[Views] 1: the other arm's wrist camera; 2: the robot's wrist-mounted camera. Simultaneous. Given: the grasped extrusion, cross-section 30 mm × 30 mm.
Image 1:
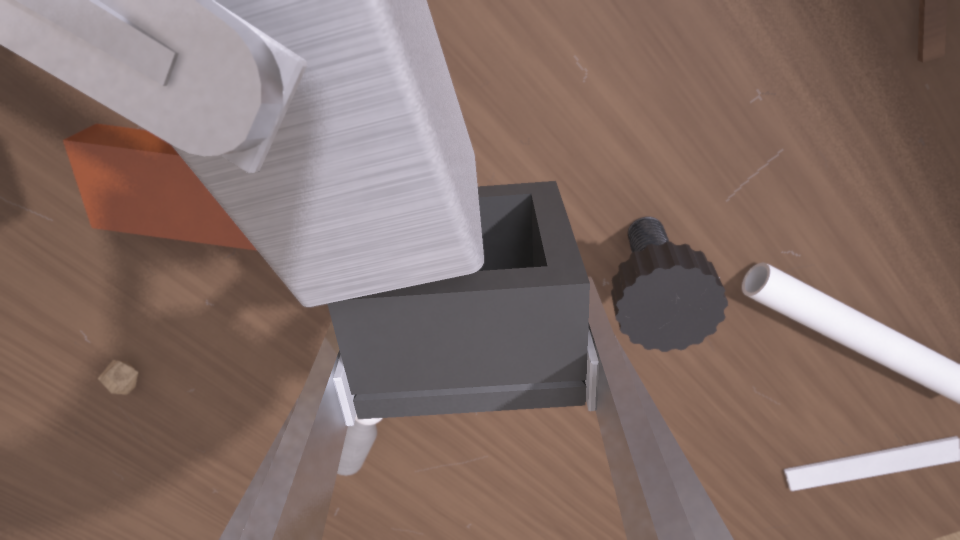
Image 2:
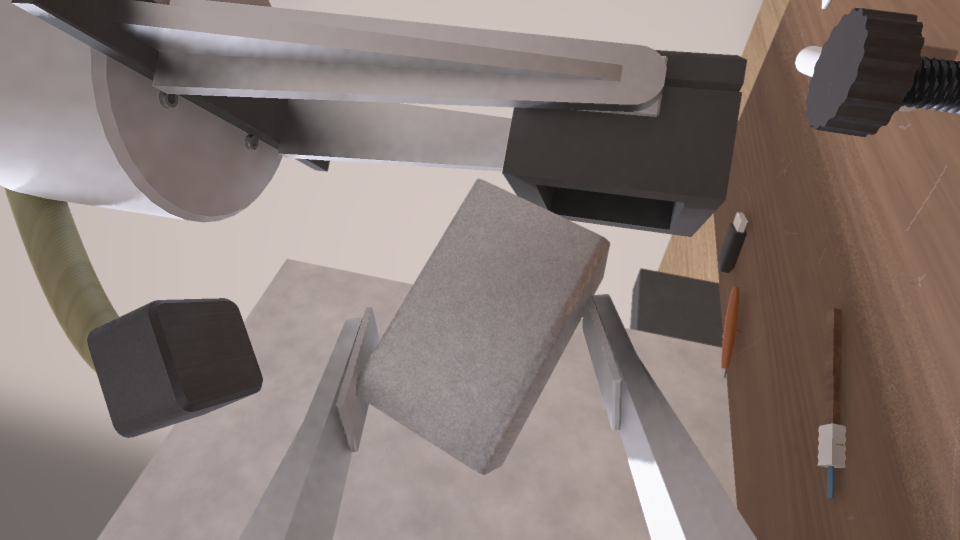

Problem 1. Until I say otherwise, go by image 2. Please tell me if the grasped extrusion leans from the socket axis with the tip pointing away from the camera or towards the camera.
Away
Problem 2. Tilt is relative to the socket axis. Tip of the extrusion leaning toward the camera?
No
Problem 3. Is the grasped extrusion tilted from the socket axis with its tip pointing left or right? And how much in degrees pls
Right, 19°
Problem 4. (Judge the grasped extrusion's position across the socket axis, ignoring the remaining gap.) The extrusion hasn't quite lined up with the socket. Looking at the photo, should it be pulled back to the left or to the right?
It should be pulled back to the right.
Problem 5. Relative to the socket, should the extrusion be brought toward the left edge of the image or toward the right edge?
It should be brought toward the right edge.
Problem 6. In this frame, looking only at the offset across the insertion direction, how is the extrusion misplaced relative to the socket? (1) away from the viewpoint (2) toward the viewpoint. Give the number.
2
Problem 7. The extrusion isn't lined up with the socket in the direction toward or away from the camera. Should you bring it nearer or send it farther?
Farther
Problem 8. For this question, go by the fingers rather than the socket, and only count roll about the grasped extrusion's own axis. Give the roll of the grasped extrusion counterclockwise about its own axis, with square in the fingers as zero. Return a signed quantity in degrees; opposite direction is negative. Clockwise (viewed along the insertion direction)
+6
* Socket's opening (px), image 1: [459, 231]
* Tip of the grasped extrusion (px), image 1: [393, 221]
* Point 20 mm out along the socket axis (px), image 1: [449, 131]
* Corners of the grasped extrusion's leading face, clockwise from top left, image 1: [321, 183], [473, 147], [485, 270], [297, 309]
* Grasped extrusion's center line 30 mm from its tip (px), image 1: [311, 61]
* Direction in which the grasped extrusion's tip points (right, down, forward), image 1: [0.24, 0.62, 0.75]
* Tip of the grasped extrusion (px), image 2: [544, 232]
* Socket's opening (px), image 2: [608, 209]
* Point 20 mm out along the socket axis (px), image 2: [594, 293]
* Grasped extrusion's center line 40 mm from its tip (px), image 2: [452, 393]
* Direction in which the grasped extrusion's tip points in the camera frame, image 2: [0.50, -0.85, 0.15]
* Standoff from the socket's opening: 9 mm
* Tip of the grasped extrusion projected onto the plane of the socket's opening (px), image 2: [551, 191]
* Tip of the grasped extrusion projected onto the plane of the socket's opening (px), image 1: [400, 267]
